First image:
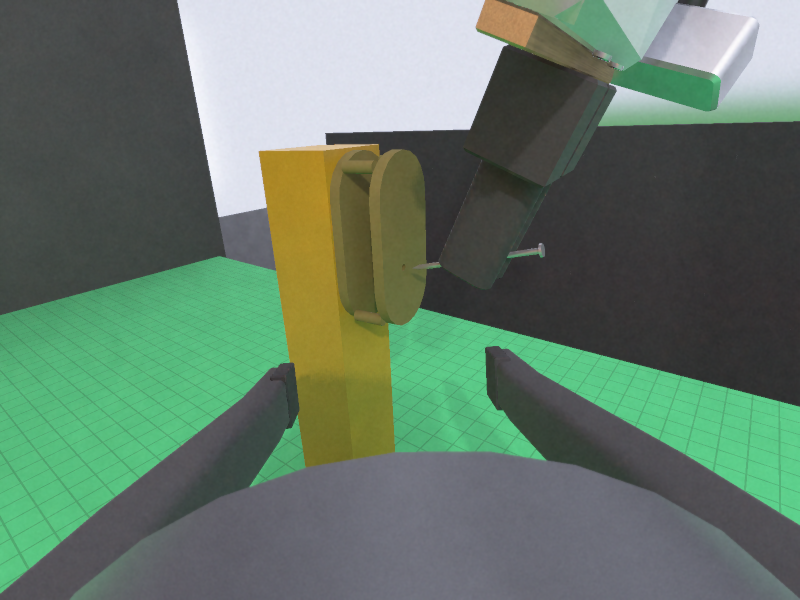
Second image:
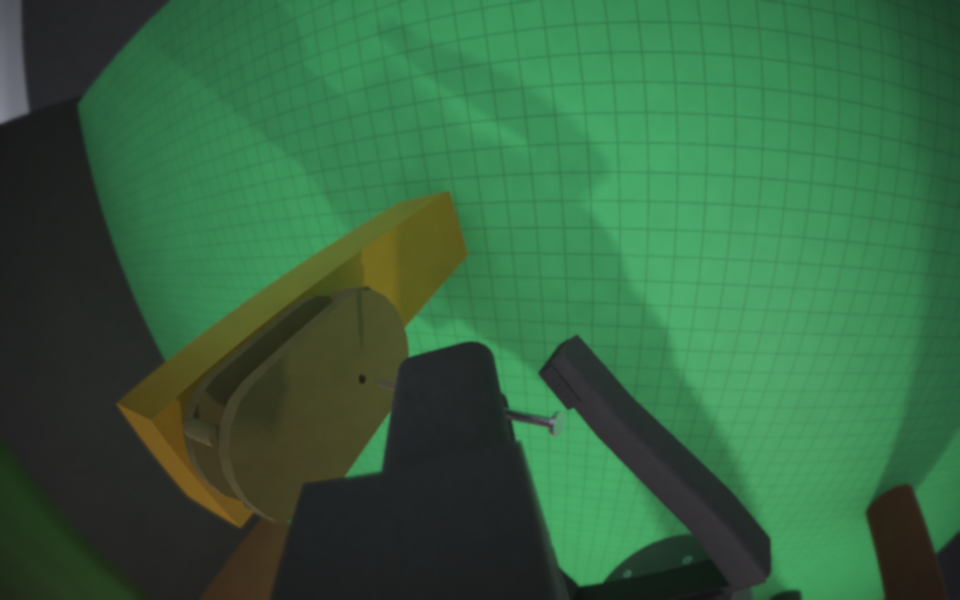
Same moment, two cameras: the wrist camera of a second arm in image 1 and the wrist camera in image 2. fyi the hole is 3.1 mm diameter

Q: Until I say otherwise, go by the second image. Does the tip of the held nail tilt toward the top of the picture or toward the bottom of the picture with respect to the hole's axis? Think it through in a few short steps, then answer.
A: Tip at [374, 380]
50 mm back along its center line: [537, 419]
If it were straight, that would be at [555, 381]
The difference has a component of 35.8 px toward the bottom of the picture
At about 4.73 px/mm, that's 35.8 / 4.73 = 7.6 mm
Its rear end leans asin(7.6 / 50) = 9° that way, so its tip points toward the top of the picture
Answer: Up
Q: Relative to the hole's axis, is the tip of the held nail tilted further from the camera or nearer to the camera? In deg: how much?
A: Further, 11°
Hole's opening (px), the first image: [403, 267]
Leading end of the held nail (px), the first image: [412, 268]
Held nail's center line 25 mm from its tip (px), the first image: [466, 260]
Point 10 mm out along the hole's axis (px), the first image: [424, 270]
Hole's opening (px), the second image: [362, 378]
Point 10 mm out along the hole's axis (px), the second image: [390, 379]
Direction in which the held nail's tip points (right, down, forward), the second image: [-0.81, -0.03, 0.59]
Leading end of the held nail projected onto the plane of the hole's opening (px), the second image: [362, 380]
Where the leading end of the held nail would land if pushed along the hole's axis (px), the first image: [403, 266]
